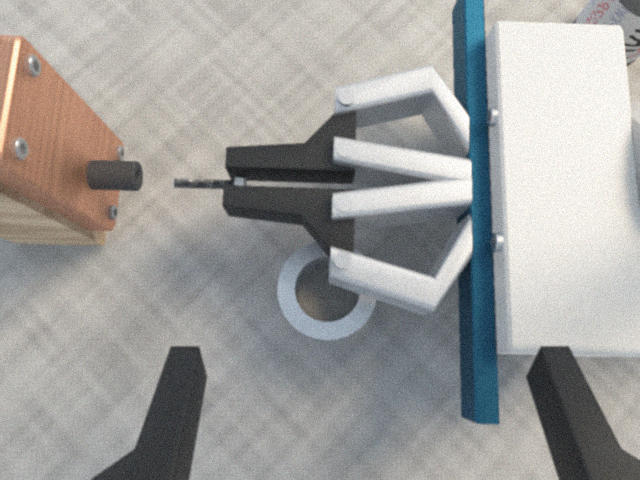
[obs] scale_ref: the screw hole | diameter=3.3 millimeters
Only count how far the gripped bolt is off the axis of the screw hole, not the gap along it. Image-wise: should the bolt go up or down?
Up
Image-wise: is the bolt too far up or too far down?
Too far down
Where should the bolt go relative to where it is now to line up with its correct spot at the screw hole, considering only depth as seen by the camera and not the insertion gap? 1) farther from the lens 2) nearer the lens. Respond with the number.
1
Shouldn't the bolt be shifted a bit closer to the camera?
No
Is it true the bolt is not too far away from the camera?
Yes
